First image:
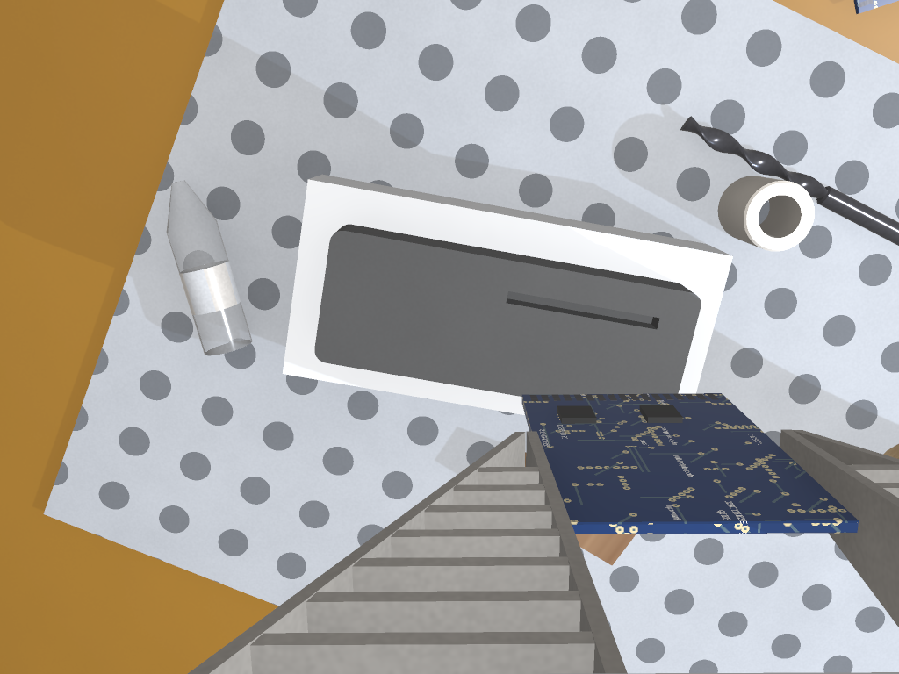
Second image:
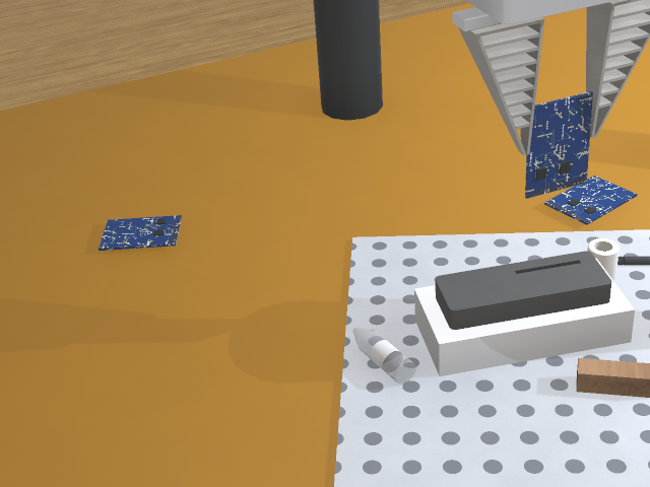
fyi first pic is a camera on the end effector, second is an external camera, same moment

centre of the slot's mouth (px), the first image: (583, 310)
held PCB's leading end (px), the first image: (621, 397)
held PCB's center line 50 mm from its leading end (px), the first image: (702, 521)
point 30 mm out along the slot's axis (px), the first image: (605, 342)
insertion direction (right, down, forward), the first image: [0.01, -0.25, 0.97]
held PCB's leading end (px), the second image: (556, 190)
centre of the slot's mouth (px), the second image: (548, 266)
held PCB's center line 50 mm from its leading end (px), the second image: (560, 102)
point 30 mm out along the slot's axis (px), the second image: (550, 221)
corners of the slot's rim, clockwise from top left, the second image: (514, 270), (579, 260), (581, 262), (516, 273)
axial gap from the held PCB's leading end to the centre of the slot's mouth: 52.4 mm
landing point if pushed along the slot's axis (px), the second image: (551, 271)
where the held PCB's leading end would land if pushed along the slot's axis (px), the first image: (579, 328)
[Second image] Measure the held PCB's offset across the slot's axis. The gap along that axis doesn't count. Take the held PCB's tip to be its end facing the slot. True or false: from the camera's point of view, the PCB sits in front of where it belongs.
True
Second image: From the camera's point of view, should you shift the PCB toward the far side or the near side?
The far side
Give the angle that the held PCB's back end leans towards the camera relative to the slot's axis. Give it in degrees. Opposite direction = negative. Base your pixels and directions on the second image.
-1
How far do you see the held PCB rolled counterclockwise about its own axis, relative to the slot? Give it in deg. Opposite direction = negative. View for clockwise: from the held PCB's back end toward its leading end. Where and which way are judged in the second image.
11
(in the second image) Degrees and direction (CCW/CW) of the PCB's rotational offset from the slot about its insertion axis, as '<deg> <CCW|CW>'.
11 CCW
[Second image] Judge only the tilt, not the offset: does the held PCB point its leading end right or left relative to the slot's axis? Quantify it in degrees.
right, 1°
